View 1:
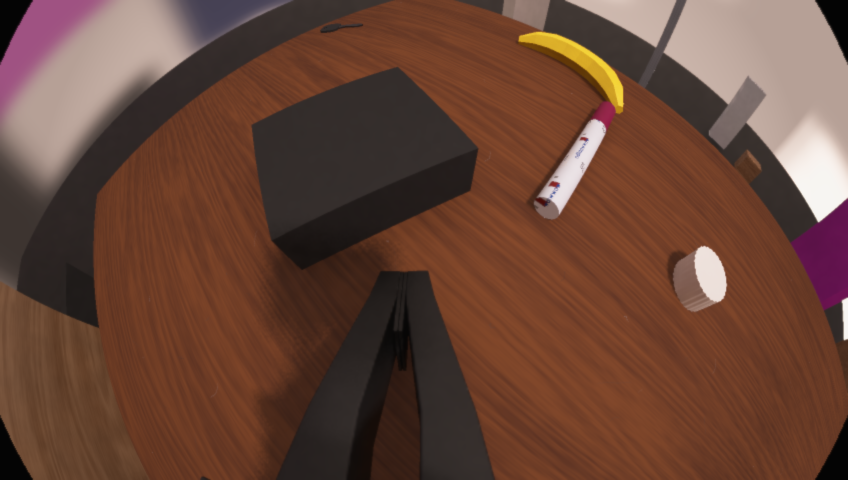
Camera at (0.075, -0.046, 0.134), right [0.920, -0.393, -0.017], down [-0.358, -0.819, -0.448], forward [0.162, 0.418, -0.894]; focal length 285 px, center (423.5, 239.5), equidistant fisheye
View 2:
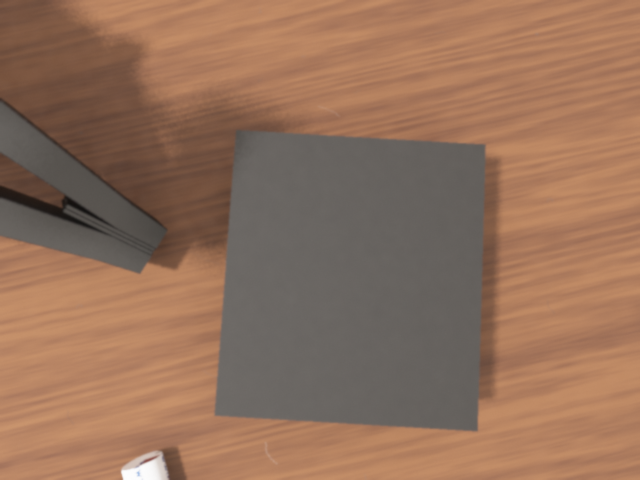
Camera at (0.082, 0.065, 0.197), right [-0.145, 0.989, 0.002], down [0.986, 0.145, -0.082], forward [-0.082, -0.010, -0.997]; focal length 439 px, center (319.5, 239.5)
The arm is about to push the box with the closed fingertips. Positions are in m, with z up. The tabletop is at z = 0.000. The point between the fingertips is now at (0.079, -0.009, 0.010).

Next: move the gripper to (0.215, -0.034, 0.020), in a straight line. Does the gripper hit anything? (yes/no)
no

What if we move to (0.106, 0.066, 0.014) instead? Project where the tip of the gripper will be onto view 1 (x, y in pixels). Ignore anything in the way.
(400, 153)

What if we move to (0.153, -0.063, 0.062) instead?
(665, 294)

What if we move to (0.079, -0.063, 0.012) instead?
(455, 402)
